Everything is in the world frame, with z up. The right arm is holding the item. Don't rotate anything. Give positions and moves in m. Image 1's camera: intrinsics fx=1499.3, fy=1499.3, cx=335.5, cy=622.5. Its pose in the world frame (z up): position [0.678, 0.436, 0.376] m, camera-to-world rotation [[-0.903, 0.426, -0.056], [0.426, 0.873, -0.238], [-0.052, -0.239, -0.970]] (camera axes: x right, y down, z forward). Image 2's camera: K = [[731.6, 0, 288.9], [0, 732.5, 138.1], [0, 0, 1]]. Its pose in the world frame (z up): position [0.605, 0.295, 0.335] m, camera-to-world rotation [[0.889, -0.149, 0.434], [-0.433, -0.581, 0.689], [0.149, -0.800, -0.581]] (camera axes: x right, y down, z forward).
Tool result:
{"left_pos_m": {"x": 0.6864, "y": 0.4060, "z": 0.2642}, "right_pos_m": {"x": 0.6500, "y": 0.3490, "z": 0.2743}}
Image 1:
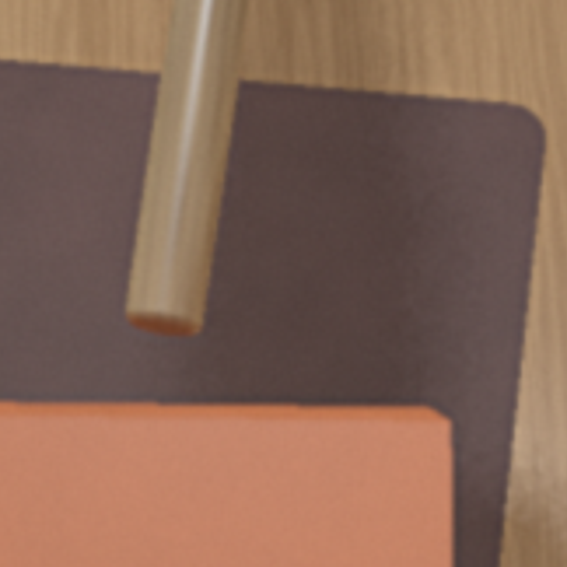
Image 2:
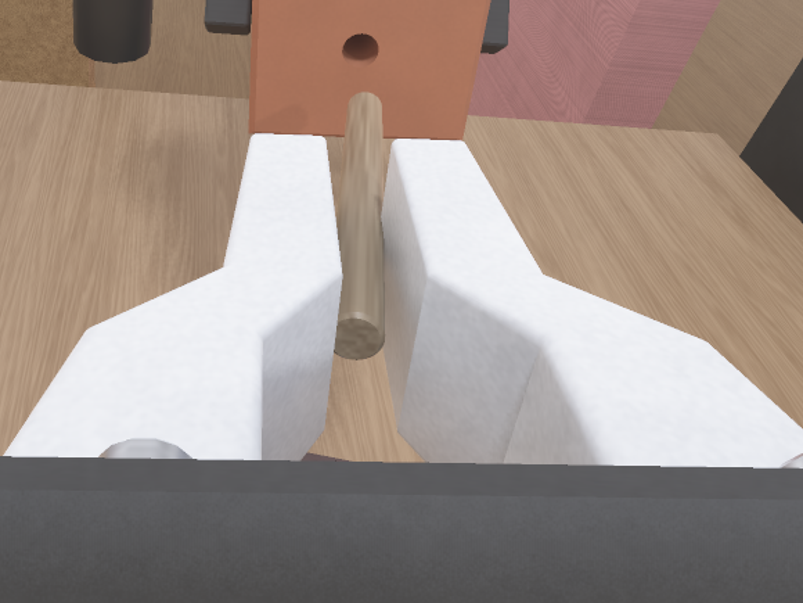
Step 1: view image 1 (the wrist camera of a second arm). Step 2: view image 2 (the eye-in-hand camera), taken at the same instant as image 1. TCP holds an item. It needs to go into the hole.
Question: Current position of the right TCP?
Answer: {"x": 0.6500, "y": 0.3490, "z": 0.2743}
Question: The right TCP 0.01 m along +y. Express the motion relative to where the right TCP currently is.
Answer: {"x": 0.0000, "y": 0.0100, "z": 0.0000}
